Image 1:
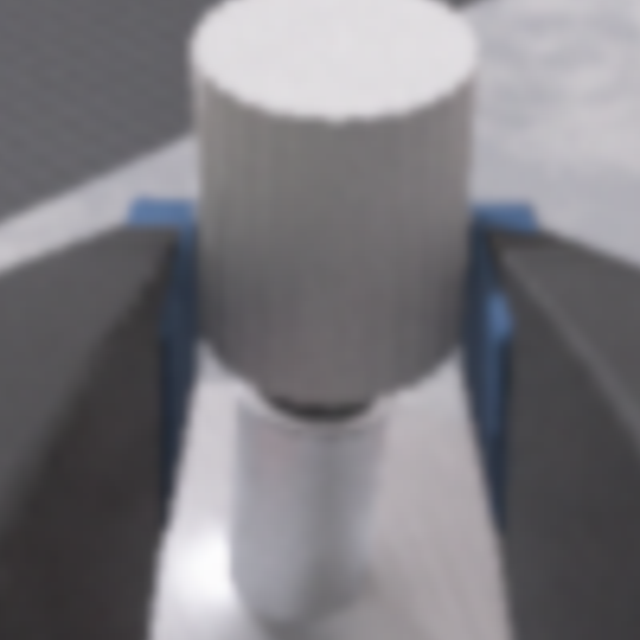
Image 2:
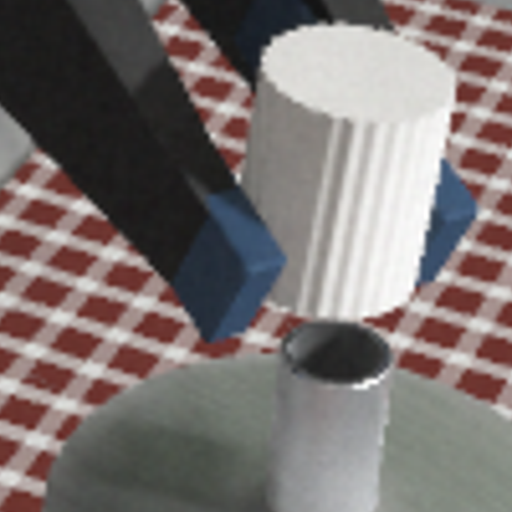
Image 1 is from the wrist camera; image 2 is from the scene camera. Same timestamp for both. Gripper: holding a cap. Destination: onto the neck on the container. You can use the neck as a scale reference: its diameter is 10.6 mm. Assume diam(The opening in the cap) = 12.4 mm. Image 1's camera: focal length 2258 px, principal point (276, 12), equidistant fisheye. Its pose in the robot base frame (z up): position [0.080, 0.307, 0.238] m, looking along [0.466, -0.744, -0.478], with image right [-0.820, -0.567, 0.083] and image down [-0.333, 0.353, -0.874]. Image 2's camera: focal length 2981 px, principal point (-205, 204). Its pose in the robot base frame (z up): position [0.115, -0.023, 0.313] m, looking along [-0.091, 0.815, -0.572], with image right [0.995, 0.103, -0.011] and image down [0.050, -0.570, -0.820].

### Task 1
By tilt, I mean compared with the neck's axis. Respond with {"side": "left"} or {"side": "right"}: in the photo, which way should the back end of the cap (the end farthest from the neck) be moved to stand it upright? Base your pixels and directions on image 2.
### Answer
{"side": "left"}

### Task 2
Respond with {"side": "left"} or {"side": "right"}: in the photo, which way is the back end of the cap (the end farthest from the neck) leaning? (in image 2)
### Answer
{"side": "right"}

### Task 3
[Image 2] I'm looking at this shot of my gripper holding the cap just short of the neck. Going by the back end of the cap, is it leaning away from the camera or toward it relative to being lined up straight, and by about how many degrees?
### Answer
Away from the camera, 3°

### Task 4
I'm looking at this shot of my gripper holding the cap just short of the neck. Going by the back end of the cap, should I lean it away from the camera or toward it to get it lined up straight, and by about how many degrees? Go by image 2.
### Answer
Toward the camera, 3°

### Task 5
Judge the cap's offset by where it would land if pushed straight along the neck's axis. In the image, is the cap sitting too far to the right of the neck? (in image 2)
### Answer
No

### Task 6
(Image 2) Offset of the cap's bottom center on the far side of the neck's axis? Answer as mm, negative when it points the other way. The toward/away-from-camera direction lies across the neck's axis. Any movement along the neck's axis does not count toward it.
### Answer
+2

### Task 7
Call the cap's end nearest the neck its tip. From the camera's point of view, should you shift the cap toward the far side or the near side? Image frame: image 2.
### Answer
The near side
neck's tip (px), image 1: (316, 386)
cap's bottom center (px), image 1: (330, 323)
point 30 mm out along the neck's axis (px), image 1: (362, 1)
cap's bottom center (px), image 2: (321, 266)
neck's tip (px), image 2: (336, 352)
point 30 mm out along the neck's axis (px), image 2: (368, 80)
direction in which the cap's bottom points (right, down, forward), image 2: [-0.06, 0.84, 0.54]
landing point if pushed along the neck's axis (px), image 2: (313, 333)
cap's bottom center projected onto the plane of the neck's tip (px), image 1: (319, 416)

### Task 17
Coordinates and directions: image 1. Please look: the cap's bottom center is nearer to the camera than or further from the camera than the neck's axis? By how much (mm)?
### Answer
3 mm nearer

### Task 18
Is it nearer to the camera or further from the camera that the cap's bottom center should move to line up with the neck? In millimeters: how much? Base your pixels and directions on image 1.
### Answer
3 mm further

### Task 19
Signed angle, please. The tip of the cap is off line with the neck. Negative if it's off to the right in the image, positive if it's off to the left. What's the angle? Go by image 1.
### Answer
-5°
